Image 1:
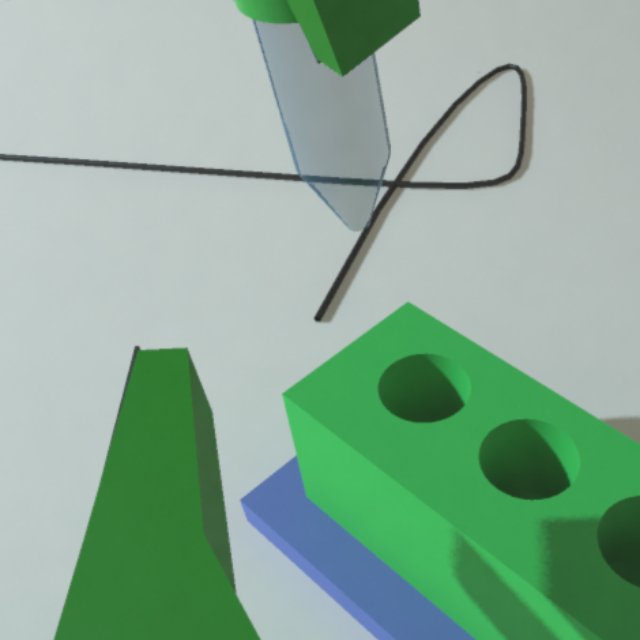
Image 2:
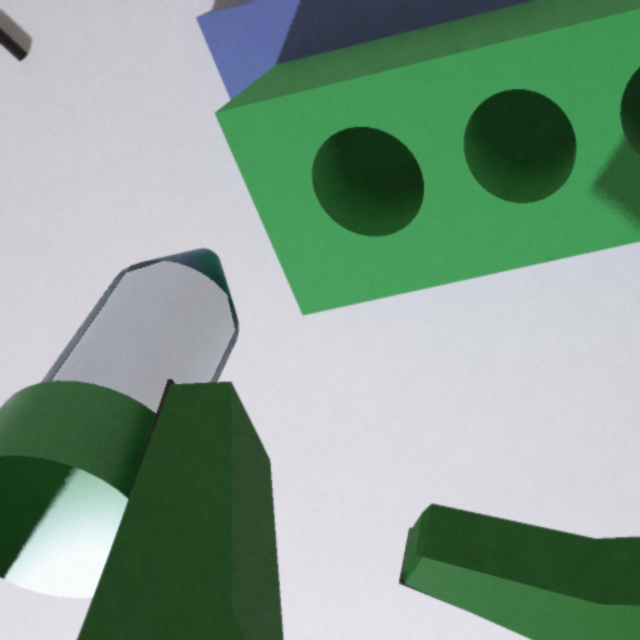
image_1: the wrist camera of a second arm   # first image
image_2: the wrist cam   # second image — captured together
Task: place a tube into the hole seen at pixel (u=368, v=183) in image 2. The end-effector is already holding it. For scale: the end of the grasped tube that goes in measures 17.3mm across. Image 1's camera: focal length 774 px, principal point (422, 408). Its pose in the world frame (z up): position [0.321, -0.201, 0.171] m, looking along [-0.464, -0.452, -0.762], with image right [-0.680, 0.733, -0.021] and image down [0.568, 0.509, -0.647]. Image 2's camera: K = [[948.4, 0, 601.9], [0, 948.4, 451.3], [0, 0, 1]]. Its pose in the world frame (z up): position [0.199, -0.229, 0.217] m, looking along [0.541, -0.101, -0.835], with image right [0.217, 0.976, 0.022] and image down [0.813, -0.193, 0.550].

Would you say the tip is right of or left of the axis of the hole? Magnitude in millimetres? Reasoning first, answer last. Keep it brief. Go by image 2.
Tip at (206, 260), hole at (368, 183)
Gap along the axis ≈ 31.3 mm
Pushed straight in, it lands at (263, 193)
Its miss has a component of 106.5 px left
Scale that way ≈ 5.65 px/mm
Offset = 106.5 / 5.65 = 18.8 mm
Final answer: Left, 18.8 mm
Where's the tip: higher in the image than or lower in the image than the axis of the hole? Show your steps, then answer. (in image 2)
Tip at (206, 260), hole at (368, 183)
Gap along the axis ≈ 31.3 mm
Pushed straight in, it lands at (263, 193)
Its miss has a component of 9.9 px down in the image
Scale that way ≈ 5.63 px/mm
Offset = 9.9 / 5.63 = 1.8 mm
Final answer: Lower
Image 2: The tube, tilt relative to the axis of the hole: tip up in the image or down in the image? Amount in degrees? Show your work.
Tip at (206, 260)
50 mm back along its center line: (77, 483)
If it were straight, that would be at (52, 439)
The difference has a component of 48.4 px down in the image
At about 8.16 px/mm, that's 48.4 / 8.16 = 5.9 mm
Its rear end leans asin(5.9 / 50) = 7° that way, so its tip points up in the image
Final answer: Up, 7 deg
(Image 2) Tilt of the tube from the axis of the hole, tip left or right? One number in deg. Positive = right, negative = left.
-1
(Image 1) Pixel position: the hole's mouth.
(424, 387)
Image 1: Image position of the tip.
(358, 223)
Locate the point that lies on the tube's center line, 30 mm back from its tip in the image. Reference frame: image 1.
(325, 80)
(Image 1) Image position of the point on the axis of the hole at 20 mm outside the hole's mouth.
(422, 317)
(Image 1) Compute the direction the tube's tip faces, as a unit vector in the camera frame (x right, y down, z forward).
[0.11, 0.58, 0.81]
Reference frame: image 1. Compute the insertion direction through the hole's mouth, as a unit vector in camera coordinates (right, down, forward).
[0.02, 0.65, 0.76]
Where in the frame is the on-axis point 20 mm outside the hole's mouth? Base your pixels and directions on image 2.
(345, 222)
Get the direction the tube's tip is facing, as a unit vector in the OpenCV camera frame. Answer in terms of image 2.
[-0.04, -0.64, 0.76]
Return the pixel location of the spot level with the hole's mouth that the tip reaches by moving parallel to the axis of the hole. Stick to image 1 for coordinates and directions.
(370, 339)
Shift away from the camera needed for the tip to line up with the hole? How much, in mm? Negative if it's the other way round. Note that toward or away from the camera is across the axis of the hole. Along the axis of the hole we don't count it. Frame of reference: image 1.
-15.3
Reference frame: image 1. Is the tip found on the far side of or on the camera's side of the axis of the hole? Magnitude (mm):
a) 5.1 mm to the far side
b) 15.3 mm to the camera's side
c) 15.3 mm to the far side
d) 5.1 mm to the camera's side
c
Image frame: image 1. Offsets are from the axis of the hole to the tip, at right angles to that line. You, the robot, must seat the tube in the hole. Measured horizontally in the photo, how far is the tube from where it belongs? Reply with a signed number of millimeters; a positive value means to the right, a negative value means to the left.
-11.1 mm
